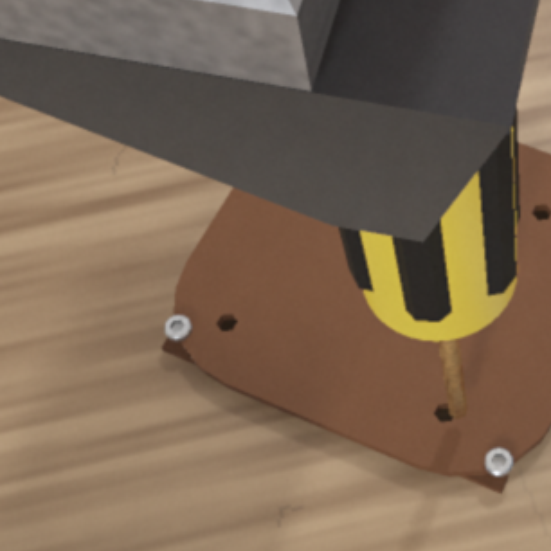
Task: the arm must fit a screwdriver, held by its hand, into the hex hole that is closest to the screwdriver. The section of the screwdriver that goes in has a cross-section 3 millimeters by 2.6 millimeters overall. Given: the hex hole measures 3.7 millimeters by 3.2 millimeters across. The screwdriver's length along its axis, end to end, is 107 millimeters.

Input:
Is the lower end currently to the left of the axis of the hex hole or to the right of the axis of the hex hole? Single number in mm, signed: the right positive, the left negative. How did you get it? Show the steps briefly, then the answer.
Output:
Lower end at (458, 411), hex hole at (445, 412)
Gap along the axis ≈ 3.2 mm
Pushed straight in, it lands at (458, 418)
Its miss has a component of 13.5 px to the right
Scale that way ≈ 6.08 px/mm
Offset = 13.5 / 6.08 = 2.2 mm
Answer: +2.2
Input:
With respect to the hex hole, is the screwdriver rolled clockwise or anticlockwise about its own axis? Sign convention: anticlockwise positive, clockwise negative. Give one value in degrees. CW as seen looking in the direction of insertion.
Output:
+13
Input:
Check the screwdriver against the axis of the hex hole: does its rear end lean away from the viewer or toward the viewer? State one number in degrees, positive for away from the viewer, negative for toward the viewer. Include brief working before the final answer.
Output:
If it were straight, the screwdriver would be seen about 22° from end-on
It's seen about 25° from end-on
Its rear end leans 25 - 22 = 3° away from the viewer, so its lower end points toward the viewer
Answer: +3
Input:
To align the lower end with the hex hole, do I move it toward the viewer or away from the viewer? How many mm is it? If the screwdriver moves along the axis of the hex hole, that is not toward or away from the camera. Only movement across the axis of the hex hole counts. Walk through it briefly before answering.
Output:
Lower end at (458, 411), hex hole at (445, 412)
Gap along the axis ≈ 3.2 mm
Pushed straight in, it lands at (458, 418)
Its miss has a component of 7.3 px toward the viewer
Scale that way ≈ 5.7 px/mm
Offset = 7.3 / 5.7 = 1.3 mm
Answer: 1.3 mm away
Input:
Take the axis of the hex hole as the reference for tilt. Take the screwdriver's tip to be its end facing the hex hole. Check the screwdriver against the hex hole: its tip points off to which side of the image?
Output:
Right
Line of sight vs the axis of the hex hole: 22 degrees
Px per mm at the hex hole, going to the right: 6.1
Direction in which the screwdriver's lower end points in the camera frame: [0.05, 0.52, 0.85]
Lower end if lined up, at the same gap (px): (444, 405)
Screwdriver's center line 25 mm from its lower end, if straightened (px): (454, 347)
